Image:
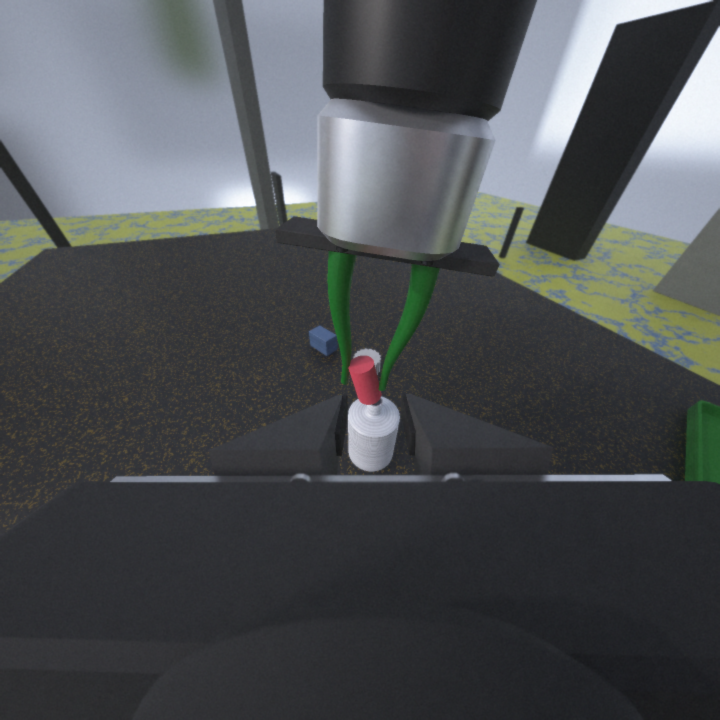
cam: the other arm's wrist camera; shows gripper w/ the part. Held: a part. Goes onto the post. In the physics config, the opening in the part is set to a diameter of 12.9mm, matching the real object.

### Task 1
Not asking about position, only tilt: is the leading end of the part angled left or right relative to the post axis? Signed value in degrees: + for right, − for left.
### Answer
12.8
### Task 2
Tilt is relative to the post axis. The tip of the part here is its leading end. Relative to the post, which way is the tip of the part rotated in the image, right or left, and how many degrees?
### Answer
Right, 12.8 degrees
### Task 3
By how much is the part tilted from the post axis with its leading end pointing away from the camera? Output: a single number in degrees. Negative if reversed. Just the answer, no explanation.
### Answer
2.1
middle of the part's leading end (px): [369, 395]
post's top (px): [375, 400]
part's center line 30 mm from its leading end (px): [361, 366]
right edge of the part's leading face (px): [381, 395]
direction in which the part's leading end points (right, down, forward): [0.20, 0.73, 0.65]
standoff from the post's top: 4 mm
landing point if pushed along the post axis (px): [369, 399]
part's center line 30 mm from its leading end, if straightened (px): [372, 364]
